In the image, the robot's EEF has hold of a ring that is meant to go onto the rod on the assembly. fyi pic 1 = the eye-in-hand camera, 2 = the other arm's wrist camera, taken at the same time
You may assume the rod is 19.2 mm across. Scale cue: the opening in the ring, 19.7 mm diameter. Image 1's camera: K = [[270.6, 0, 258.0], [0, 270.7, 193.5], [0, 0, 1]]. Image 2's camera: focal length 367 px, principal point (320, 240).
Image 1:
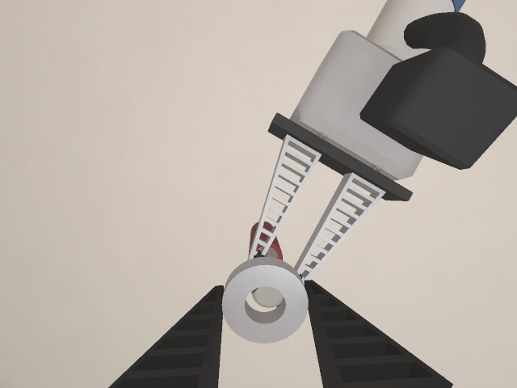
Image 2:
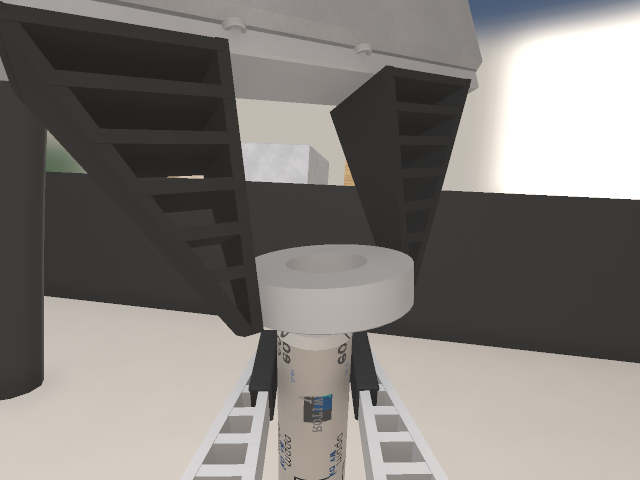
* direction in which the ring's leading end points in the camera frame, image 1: [-0.02, -0.18, 0.98]
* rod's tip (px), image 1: (269, 292)
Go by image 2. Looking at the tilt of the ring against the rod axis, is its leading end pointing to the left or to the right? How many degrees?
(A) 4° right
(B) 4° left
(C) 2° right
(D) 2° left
A
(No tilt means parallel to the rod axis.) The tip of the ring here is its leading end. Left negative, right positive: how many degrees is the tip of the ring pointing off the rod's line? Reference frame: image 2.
4°
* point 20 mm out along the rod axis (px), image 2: (316, 246)
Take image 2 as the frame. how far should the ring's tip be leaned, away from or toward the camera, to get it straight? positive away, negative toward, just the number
+5°
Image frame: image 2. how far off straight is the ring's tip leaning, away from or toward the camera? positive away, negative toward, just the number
-5°
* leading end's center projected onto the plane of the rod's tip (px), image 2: (327, 321)
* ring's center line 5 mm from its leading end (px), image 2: (327, 279)
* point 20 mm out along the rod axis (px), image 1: (271, 310)
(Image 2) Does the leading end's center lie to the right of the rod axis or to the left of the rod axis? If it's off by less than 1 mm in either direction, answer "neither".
right
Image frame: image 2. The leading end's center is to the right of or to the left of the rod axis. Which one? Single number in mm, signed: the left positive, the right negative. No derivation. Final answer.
-3.2
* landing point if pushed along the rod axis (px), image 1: (264, 289)
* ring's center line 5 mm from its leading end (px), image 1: (264, 300)
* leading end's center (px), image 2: (328, 298)
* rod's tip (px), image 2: (314, 321)
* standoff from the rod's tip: 6.4 mm
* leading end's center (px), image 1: (264, 294)
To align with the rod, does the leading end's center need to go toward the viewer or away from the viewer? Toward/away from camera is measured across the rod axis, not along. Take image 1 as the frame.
away
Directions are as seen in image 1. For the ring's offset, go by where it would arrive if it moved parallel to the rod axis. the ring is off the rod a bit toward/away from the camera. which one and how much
toward, 1.8 mm
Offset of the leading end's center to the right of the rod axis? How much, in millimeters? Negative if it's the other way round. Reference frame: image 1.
-2.6
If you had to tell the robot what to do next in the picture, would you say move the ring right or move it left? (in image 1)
I'd say move it right.
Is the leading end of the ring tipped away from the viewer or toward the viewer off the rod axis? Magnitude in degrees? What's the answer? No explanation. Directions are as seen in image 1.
toward, 7°
